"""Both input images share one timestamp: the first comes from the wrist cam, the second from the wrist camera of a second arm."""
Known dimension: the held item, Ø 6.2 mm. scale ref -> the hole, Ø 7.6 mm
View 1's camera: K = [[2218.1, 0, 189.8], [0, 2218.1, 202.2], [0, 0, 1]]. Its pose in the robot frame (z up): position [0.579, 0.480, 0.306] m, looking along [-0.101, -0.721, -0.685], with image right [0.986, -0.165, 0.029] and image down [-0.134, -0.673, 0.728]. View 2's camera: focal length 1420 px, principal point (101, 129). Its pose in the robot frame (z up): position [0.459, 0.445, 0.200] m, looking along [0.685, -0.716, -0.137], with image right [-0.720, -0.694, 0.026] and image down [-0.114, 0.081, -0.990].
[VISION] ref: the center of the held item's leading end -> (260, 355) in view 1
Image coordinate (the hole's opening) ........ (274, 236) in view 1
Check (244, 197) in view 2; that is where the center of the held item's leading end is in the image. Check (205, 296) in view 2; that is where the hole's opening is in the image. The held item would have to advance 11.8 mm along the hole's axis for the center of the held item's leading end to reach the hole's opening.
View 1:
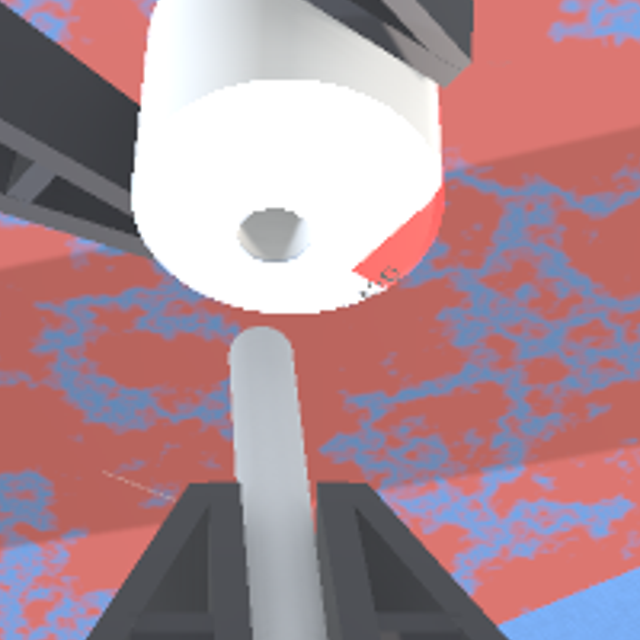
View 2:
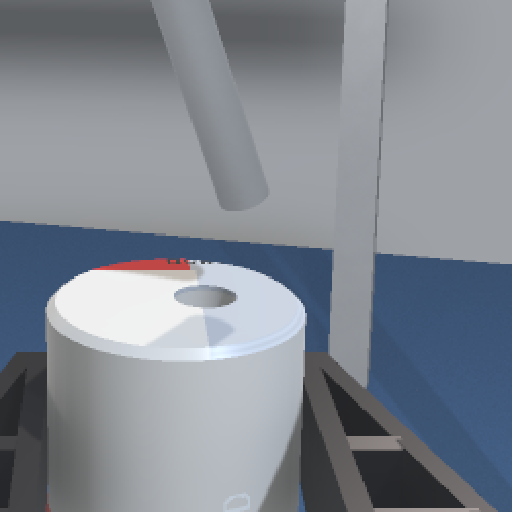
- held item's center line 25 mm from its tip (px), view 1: (271, 475)
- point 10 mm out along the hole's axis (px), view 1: (272, 305)
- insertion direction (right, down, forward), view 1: [0.05, -0.66, 0.75]
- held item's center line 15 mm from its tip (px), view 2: (208, 88)
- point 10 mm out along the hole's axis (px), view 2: (206, 217)
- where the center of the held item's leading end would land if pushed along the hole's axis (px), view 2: (242, 289)
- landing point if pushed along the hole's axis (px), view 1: (264, 272)
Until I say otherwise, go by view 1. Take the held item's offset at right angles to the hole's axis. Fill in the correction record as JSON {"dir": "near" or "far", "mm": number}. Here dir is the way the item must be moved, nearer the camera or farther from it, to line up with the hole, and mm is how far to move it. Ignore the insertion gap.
{"dir": "near", "mm": 5.1}
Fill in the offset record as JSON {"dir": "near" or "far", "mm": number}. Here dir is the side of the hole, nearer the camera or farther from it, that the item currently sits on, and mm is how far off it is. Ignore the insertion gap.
{"dir": "far", "mm": 5.1}
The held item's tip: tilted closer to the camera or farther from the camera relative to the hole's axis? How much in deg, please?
21° farther
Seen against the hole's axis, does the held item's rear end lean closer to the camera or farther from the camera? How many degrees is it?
21° closer
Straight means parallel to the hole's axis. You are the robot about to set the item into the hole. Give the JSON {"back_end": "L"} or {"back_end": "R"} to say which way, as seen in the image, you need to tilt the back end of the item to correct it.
{"back_end": "L"}
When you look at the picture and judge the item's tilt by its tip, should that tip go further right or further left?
The tip should go further right.
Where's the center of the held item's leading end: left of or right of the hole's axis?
left
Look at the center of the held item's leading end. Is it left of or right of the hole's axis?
left
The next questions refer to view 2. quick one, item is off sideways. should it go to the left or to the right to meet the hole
to the left
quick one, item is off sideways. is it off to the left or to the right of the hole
to the right
